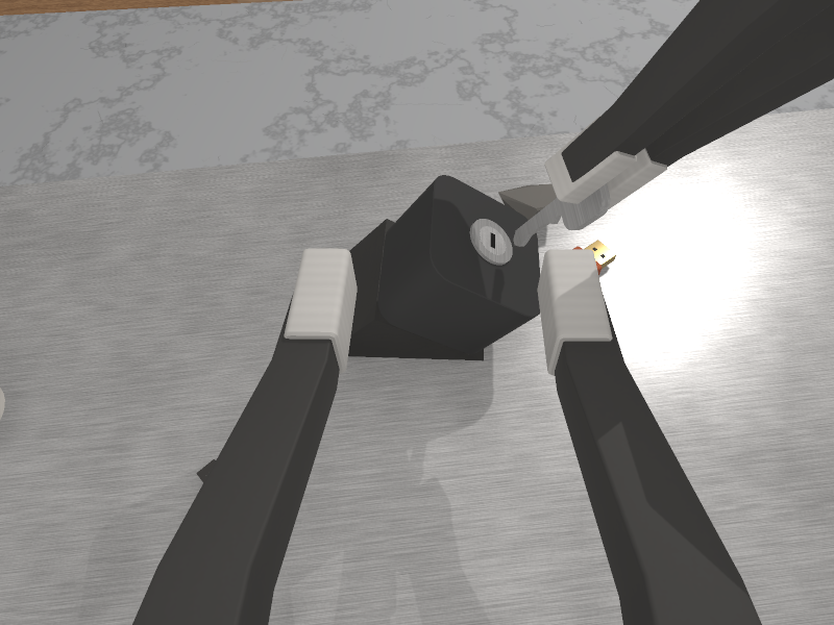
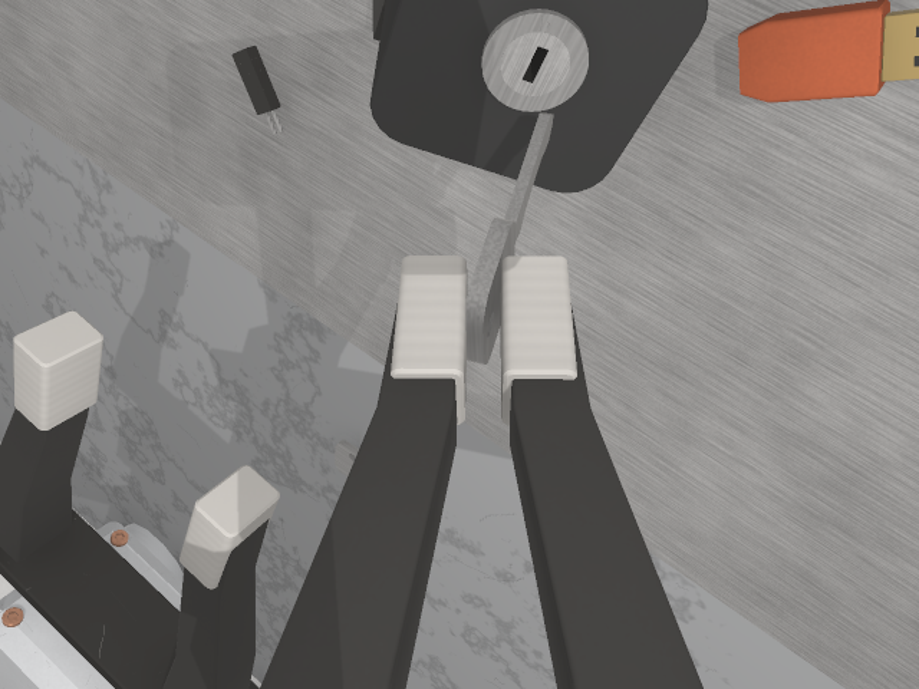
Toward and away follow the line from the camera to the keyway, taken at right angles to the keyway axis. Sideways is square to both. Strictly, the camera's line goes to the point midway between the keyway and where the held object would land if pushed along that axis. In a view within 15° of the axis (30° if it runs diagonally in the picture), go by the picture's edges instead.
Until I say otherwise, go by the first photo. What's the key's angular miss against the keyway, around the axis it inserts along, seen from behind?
21.6 degrees counterclockwise
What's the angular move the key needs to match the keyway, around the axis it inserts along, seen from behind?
21.6 degrees clockwise
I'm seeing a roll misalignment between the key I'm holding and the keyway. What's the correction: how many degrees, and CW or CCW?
21.6° CW
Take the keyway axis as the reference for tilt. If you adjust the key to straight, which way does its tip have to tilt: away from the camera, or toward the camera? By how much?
Toward the camera, 18.4 degrees
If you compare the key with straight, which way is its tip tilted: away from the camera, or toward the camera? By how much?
Away from the camera, 18.4 degrees
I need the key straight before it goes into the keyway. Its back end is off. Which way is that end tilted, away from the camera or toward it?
Toward the camera.
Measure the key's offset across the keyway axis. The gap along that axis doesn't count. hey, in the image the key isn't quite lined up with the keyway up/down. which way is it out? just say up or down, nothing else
down
